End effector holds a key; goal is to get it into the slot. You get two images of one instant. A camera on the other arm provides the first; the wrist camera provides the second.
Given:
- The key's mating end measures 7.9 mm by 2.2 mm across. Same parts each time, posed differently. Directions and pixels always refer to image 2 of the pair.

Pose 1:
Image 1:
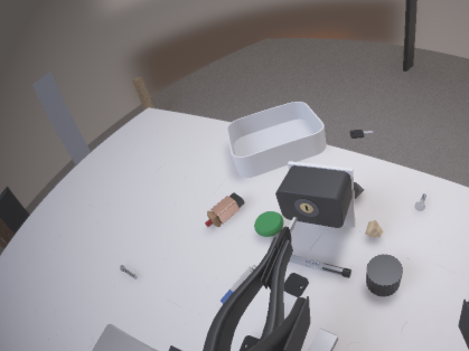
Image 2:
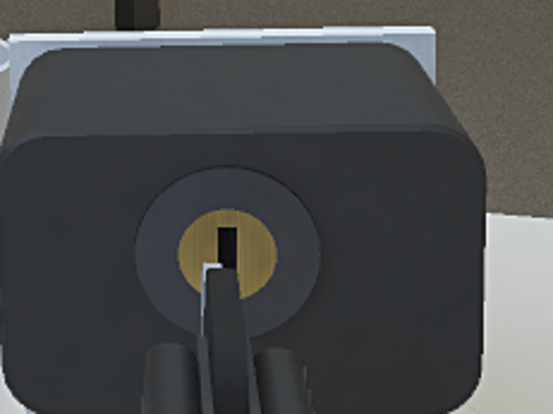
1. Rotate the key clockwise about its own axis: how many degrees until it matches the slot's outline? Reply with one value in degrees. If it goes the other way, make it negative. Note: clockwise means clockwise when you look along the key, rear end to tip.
-3
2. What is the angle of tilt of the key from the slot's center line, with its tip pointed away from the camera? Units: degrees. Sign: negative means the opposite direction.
+1
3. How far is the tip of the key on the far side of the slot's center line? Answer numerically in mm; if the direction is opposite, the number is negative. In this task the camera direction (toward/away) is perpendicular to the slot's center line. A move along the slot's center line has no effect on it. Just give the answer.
-5.6
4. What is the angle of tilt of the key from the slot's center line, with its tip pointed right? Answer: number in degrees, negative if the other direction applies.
0

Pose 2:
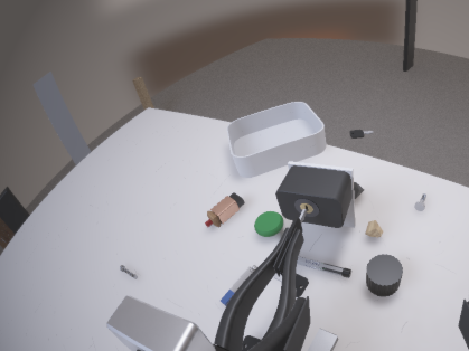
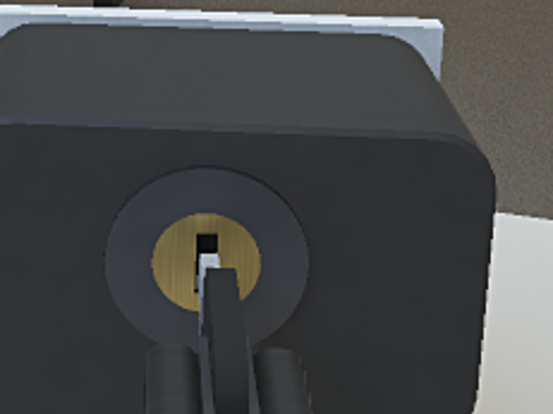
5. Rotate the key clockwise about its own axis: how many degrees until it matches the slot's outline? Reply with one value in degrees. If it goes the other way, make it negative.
0
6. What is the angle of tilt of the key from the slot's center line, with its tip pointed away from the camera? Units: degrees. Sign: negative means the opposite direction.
0
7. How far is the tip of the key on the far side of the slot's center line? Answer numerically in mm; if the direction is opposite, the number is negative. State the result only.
0.0
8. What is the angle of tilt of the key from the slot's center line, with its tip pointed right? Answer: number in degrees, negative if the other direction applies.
0

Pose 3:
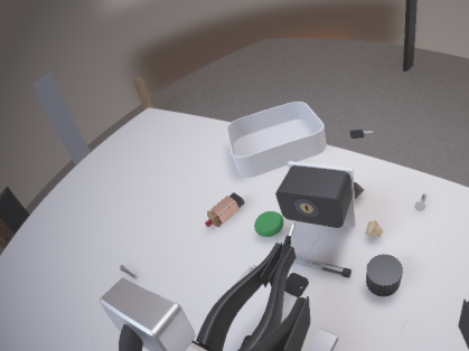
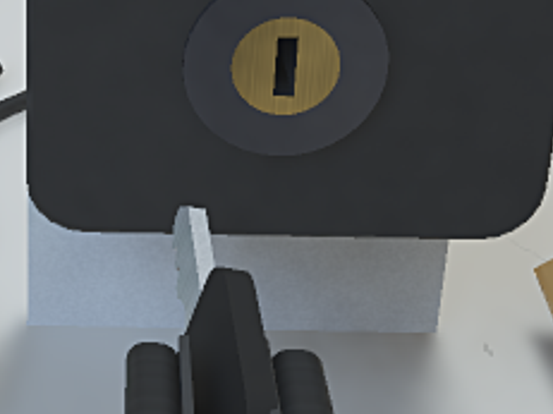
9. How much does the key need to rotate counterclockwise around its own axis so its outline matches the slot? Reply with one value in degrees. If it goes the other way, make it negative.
+13
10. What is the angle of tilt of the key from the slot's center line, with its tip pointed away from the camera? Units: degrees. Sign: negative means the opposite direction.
-9
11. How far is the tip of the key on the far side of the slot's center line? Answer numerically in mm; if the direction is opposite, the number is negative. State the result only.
+12.3

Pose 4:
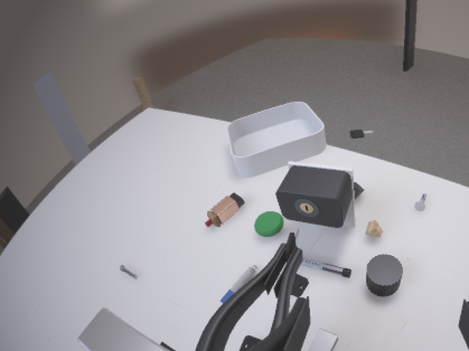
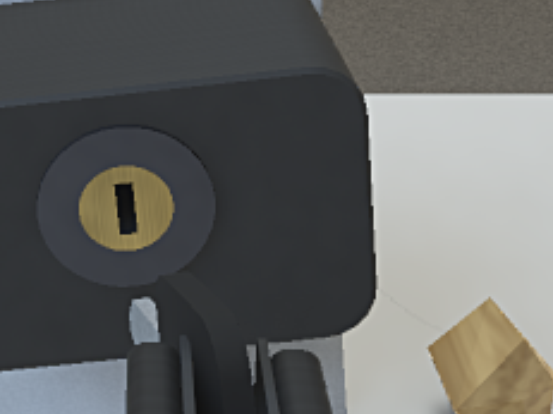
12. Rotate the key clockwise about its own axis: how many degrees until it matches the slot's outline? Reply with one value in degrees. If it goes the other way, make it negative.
-2
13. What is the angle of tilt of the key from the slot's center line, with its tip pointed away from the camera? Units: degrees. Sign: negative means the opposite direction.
+16
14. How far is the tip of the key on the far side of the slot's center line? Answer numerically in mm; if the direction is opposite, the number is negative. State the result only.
+1.6
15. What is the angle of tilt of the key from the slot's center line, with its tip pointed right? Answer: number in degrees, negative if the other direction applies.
-12

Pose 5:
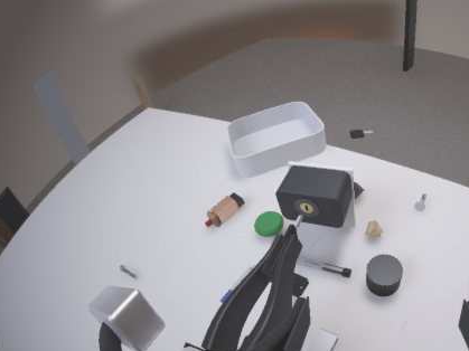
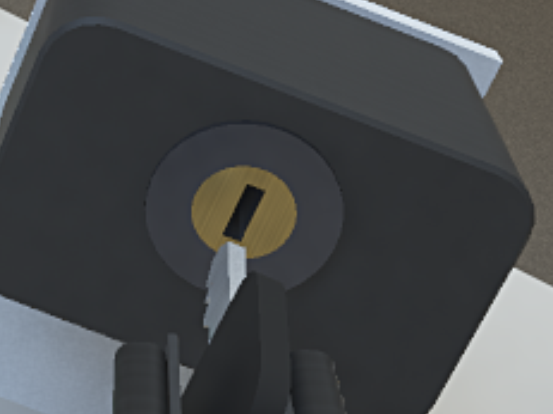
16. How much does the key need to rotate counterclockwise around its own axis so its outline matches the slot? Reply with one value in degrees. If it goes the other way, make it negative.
+1
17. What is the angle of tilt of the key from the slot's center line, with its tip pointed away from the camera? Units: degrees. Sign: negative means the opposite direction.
+1
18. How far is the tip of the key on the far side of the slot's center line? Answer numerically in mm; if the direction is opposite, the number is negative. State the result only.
+0.8
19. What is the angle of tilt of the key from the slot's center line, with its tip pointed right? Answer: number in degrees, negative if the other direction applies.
+2

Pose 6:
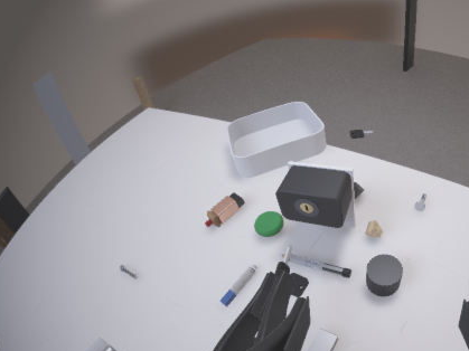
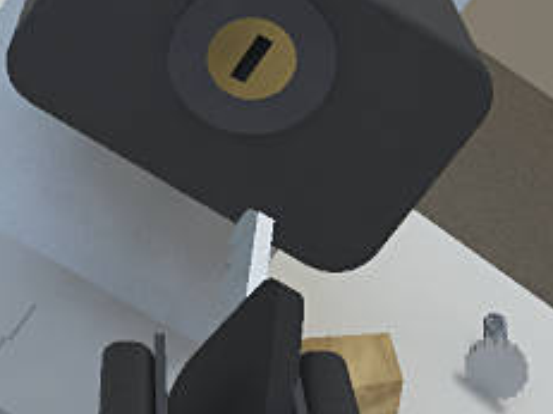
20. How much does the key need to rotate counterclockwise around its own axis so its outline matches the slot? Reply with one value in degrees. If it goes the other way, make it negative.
-1
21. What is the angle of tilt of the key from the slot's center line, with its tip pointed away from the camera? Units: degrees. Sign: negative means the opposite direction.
-11
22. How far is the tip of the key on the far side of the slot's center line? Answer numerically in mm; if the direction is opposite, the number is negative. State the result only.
+1.9
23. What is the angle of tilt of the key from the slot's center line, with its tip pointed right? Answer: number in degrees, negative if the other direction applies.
+8
